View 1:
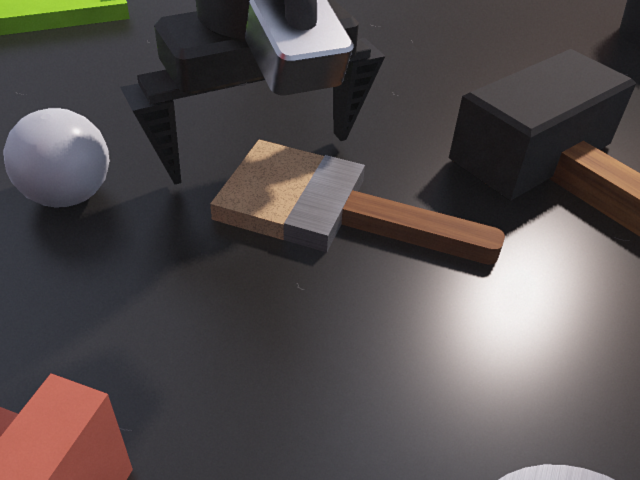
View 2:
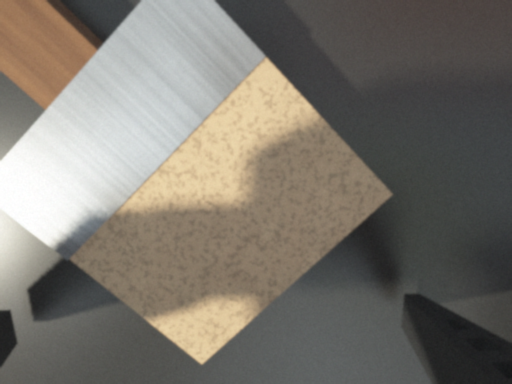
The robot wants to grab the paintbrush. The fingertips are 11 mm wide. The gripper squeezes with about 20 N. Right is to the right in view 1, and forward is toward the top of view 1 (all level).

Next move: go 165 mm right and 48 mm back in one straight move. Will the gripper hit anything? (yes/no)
yes
